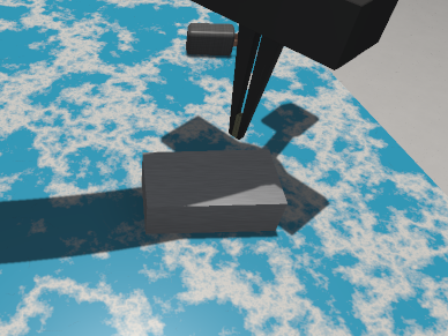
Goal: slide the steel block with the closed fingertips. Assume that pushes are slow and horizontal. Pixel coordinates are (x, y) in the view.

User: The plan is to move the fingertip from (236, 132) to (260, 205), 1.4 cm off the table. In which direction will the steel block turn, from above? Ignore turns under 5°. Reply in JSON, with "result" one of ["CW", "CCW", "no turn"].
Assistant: {"result": "CW"}
